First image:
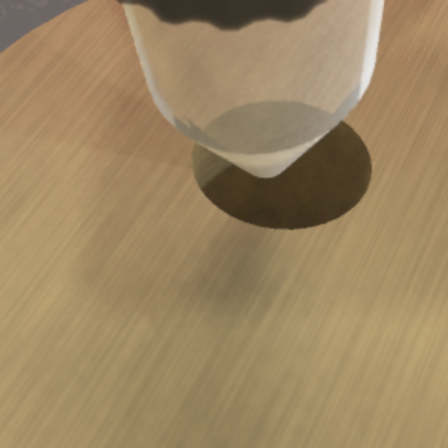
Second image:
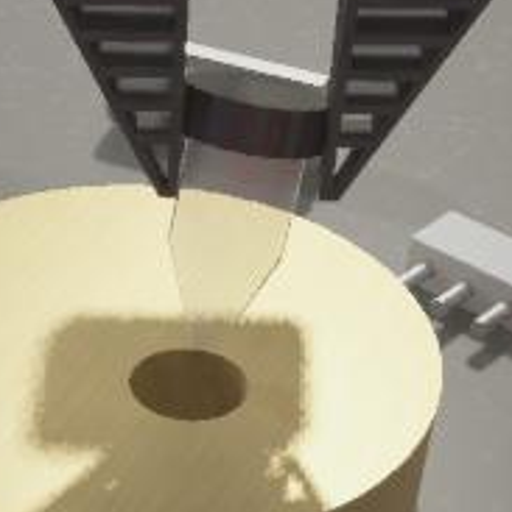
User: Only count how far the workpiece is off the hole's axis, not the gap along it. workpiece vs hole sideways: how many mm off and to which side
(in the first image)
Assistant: 2 mm, left

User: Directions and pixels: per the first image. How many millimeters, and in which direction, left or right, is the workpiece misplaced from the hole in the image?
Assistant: 2 mm, left

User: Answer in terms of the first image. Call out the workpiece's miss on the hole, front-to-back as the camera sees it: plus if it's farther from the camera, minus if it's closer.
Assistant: -6 mm

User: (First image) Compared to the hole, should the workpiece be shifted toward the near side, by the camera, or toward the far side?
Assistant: Toward the far side, 6 mm.

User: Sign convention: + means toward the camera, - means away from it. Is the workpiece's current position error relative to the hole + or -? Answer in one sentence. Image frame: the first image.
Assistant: The error is +.

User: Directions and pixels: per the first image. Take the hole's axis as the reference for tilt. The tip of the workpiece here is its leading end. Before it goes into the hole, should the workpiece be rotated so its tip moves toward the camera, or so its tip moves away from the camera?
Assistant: It should be rotated so its tip moves toward the camera.

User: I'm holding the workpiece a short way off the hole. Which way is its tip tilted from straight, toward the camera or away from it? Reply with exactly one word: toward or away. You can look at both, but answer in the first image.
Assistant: away

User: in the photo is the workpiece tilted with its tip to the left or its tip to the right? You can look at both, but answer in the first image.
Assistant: right

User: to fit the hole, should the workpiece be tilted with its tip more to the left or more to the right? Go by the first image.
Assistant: left
